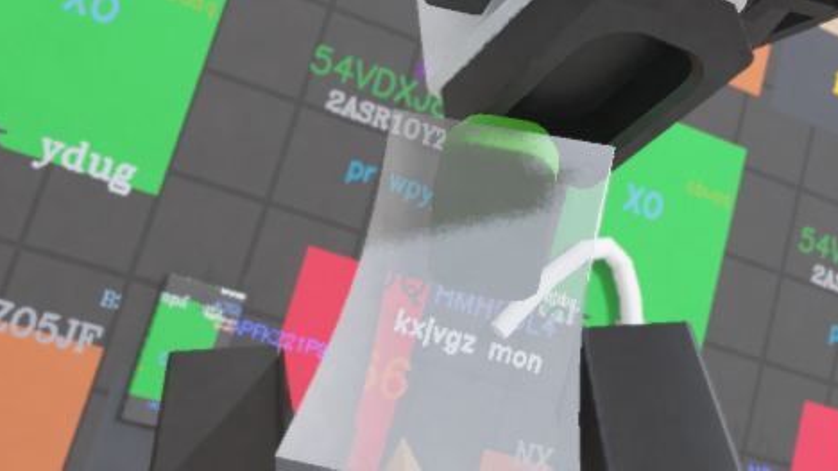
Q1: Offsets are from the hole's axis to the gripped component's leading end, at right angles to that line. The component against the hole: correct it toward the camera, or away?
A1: toward the camera
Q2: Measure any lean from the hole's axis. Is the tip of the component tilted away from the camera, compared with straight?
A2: Yes
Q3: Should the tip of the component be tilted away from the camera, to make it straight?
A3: No
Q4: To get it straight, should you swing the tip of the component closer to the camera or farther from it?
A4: closer
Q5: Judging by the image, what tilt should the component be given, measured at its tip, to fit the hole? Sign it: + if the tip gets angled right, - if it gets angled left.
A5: -13°
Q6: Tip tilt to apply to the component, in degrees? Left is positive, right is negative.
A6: +13°
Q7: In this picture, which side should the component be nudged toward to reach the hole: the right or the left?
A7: It should be nudged toward the right.
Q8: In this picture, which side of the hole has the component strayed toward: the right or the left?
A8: It has strayed toward the left.
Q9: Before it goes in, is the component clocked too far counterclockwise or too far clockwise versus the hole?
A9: counterclockwise
